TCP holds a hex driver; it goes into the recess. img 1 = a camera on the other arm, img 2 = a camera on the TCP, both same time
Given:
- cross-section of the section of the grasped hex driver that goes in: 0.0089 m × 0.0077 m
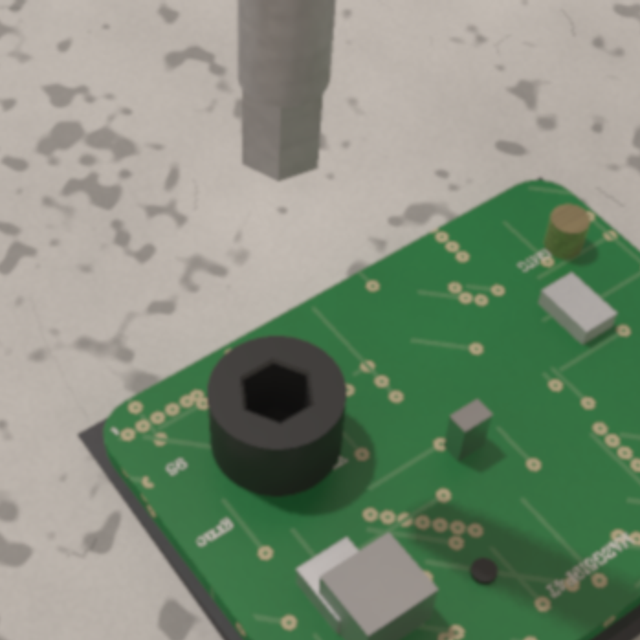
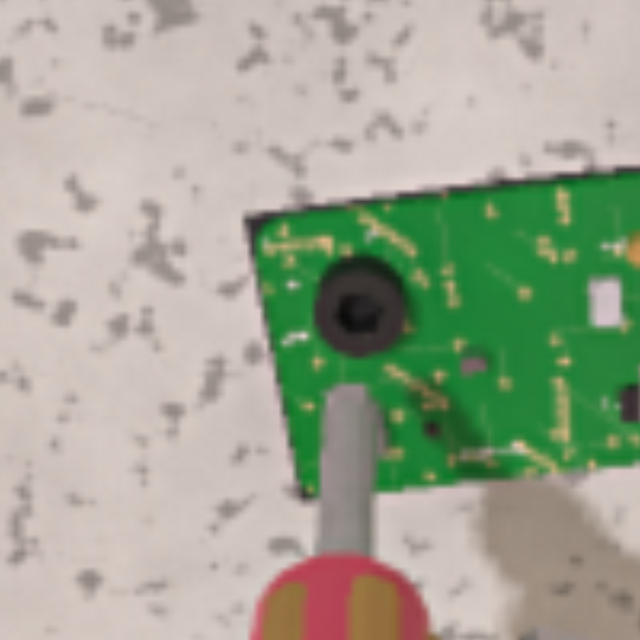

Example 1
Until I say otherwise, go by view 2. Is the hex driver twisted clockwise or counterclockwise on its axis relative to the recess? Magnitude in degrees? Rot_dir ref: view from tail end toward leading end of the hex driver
Clockwise, 10 degrees
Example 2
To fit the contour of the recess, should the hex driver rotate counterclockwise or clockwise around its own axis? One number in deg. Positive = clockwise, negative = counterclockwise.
-10
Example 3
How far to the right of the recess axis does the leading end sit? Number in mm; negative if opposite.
0.1
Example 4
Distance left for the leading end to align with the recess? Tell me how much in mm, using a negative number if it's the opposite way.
0.1
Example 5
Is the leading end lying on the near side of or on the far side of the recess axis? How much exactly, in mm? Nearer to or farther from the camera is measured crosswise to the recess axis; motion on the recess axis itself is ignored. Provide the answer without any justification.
Far side, 0.3 mm
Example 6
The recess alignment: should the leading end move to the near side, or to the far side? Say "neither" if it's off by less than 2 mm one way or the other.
neither
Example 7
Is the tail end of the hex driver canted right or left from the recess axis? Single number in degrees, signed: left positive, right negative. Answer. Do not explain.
-1
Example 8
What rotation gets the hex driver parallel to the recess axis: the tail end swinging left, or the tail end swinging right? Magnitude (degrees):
Left, 1 degree
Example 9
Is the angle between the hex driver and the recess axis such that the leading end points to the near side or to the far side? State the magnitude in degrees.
Far side, 1 degree
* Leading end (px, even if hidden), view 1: (281, 154)
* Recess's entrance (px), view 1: (276, 390)
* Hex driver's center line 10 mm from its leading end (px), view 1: (283, 76)
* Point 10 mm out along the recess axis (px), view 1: (277, 343)
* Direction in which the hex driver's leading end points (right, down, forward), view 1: [0.00, 0.57, 0.82]
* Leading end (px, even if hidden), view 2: (350, 402)
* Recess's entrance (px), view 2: (359, 315)
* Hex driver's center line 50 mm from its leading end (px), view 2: (345, 537)
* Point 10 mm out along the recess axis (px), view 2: (357, 334)
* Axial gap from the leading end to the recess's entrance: 41.5 mm
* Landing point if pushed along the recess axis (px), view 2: (359, 316)
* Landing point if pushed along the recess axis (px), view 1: (278, 391)
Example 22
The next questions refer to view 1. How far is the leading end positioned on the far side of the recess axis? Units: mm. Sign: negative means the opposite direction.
-0.2
